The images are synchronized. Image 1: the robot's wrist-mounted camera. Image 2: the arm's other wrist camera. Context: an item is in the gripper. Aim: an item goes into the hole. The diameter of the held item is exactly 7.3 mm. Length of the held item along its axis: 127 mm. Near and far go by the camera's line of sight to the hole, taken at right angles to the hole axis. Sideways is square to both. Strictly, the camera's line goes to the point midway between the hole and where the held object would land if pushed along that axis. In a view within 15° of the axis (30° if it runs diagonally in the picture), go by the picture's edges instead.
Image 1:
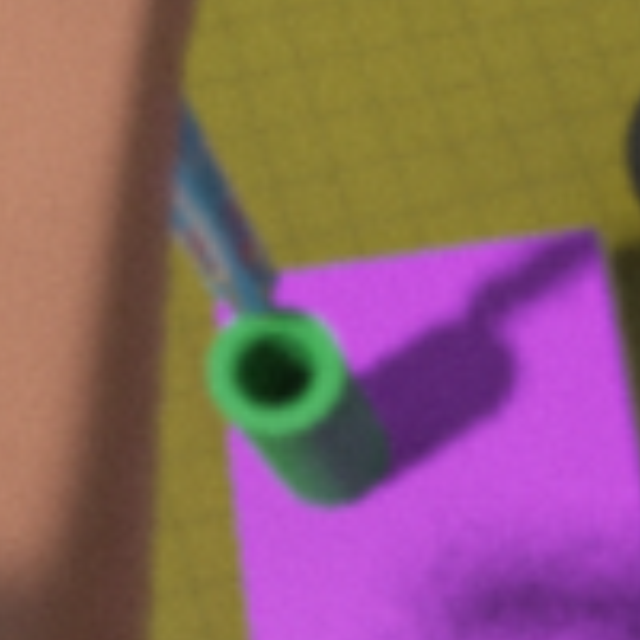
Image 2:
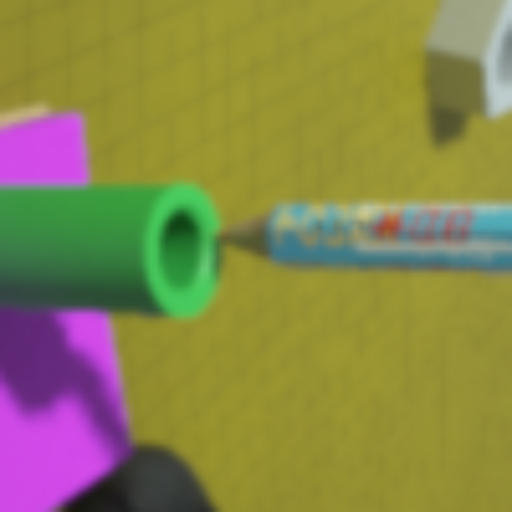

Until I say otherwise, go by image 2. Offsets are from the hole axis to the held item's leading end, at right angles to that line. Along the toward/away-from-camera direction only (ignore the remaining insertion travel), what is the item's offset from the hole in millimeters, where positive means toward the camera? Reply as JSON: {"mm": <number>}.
{"mm": -5.6}

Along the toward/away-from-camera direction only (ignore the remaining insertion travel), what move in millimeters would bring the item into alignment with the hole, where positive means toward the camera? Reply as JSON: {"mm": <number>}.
{"mm": 5.6}

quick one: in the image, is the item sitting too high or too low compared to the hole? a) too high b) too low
a

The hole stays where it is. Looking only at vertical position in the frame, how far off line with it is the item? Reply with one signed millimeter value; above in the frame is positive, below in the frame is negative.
+1.7 mm

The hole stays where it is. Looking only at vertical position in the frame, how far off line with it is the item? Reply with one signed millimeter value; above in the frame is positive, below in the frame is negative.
+1.7 mm
